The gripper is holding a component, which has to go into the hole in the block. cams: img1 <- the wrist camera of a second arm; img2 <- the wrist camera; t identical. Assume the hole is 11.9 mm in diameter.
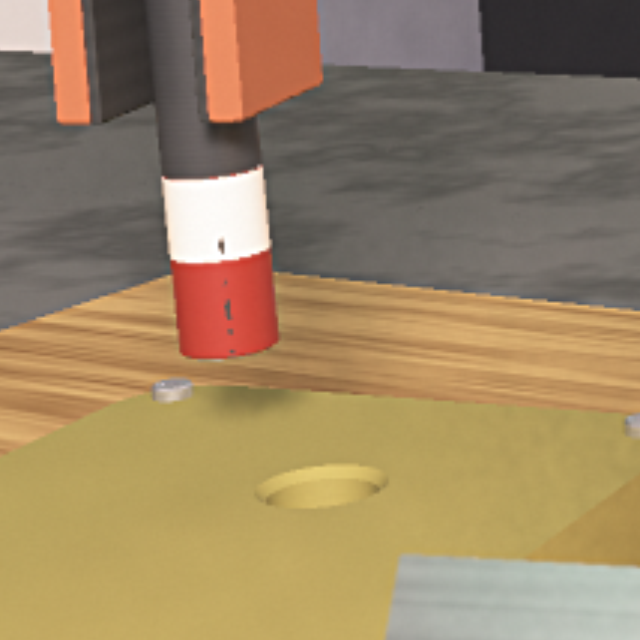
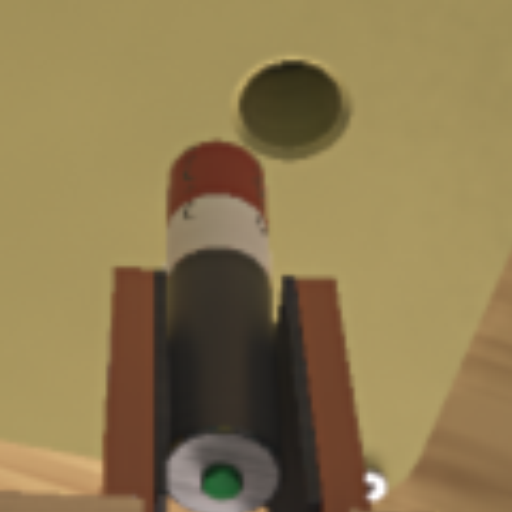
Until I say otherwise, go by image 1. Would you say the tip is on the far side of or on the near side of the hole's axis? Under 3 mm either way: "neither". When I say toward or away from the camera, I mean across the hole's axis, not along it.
far side
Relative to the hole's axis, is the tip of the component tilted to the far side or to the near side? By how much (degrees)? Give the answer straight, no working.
near side, 1°
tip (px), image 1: (230, 348)
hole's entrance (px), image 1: (321, 486)
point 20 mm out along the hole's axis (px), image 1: (307, 299)
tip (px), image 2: (216, 179)
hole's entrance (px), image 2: (290, 109)
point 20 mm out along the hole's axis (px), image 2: (305, 211)
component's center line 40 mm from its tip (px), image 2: (220, 442)
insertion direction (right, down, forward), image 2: [0.04, -0.51, 0.86]
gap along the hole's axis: 14.8 mm
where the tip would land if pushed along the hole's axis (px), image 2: (211, 106)
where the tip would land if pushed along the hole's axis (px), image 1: (240, 484)
